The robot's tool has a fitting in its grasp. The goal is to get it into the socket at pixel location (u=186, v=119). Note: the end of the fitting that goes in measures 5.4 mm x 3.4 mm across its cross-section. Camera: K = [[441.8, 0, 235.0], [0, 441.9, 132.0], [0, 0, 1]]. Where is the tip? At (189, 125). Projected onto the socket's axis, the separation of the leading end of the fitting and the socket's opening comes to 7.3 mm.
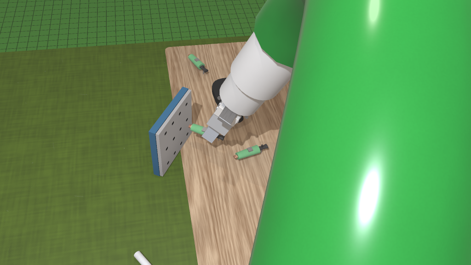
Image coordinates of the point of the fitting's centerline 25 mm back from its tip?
(205, 131)
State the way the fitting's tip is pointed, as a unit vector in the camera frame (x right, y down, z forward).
[-0.92, -0.32, 0.22]
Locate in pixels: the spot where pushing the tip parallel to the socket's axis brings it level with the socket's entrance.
(184, 124)
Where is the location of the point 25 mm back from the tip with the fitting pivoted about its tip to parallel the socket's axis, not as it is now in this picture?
(205, 131)
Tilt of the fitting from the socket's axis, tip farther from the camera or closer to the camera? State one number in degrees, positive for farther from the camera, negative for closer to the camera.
0
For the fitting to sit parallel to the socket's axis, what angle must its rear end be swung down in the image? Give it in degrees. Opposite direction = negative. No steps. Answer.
-1
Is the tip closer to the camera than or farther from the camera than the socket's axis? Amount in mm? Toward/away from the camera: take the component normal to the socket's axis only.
Hard to tell from this view: probably between 17.0 mm closer and 2.0 mm farther. A closer look or another angle would help.
